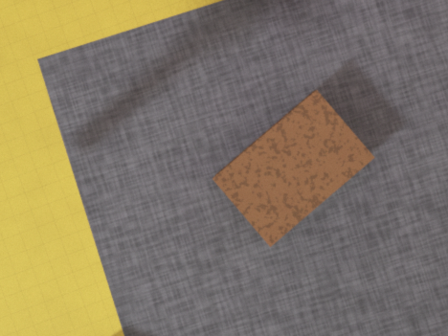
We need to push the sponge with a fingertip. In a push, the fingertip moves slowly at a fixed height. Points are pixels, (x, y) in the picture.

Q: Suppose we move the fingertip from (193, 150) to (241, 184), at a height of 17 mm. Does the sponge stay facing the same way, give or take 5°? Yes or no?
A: No

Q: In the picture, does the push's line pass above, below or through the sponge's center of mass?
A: Below it

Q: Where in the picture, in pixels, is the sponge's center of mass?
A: (292, 166)
